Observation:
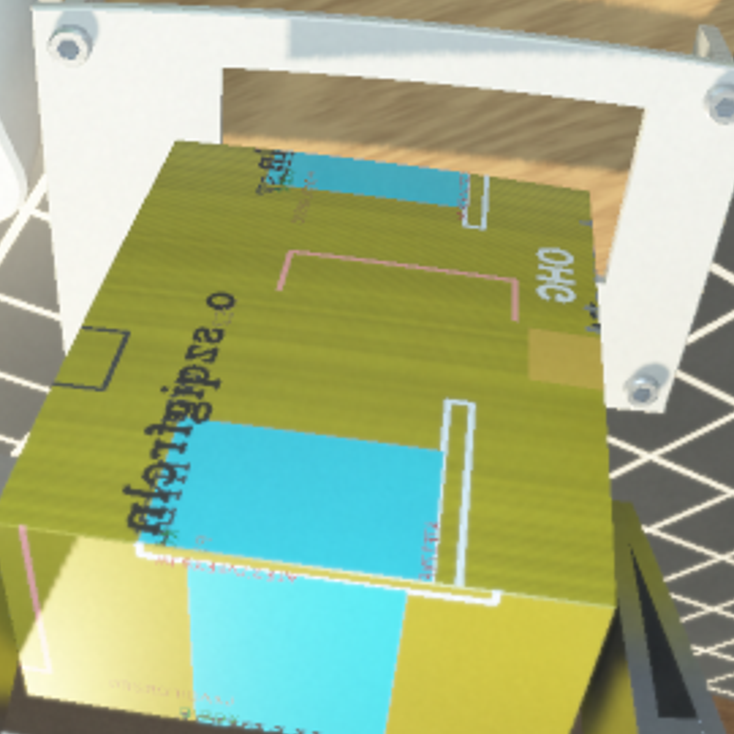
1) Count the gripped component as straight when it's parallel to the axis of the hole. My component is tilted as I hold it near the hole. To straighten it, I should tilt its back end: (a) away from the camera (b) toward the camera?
a

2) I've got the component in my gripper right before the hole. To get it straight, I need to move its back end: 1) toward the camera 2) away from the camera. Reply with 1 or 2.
2

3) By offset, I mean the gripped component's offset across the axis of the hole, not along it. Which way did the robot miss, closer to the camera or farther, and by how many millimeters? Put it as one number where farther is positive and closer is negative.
-1 mm

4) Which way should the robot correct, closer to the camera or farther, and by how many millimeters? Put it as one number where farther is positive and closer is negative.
+1 mm

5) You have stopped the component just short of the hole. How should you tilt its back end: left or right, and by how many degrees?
Right, 4.4°

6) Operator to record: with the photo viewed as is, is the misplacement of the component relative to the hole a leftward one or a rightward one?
Leftward
